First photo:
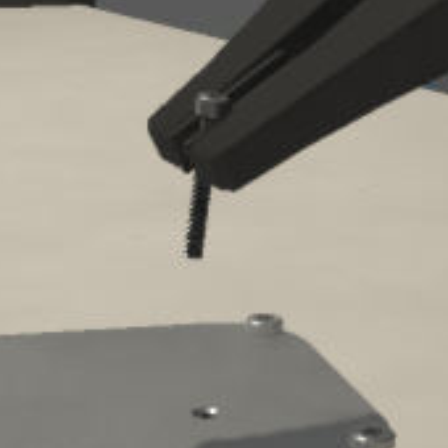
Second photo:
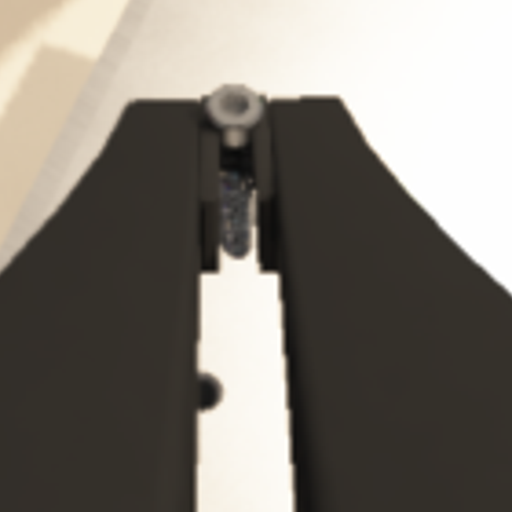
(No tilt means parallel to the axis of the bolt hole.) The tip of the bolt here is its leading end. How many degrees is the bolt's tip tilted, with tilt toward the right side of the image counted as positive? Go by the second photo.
5°

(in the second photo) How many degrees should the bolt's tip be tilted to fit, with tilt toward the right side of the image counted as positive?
-5°

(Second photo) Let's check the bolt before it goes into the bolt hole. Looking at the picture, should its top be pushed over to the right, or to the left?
Right

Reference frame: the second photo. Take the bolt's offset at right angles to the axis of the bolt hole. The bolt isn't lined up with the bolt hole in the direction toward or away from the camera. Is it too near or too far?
Too far

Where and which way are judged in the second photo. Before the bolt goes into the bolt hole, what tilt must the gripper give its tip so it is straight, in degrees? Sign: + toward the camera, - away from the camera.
+5°

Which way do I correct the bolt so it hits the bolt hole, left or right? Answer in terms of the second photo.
left

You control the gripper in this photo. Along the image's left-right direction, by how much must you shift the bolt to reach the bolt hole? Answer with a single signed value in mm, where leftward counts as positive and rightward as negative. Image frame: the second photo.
+1.5 mm
